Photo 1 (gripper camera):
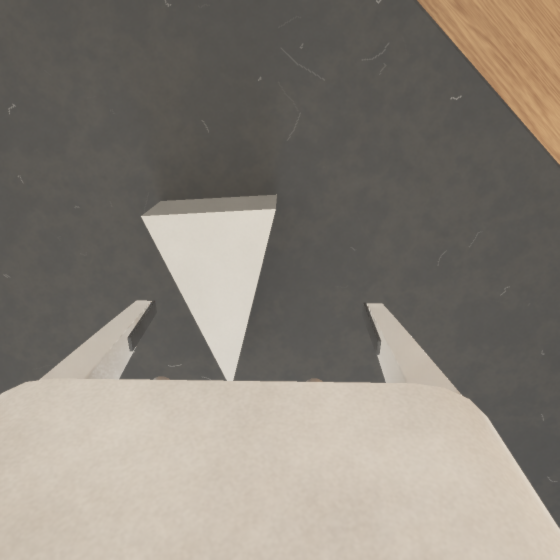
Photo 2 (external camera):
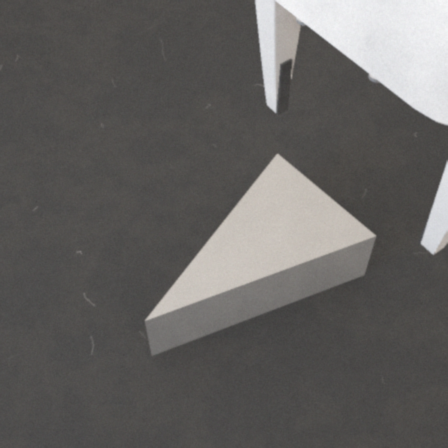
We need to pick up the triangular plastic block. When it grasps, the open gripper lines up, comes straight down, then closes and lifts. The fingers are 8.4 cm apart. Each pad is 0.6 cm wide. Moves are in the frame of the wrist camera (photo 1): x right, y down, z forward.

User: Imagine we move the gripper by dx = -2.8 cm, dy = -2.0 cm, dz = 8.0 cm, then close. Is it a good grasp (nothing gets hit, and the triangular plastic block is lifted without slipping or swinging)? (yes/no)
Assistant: yes

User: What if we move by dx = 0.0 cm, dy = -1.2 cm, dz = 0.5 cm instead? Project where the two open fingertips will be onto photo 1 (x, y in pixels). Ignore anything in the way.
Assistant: (159, 278) and (360, 280)

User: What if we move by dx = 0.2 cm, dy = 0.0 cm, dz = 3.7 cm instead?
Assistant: (182, 301) and (350, 303)

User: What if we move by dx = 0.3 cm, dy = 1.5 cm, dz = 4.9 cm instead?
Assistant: (190, 328) and (348, 330)

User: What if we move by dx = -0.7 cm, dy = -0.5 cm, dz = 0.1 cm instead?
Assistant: (140, 294) and (345, 297)
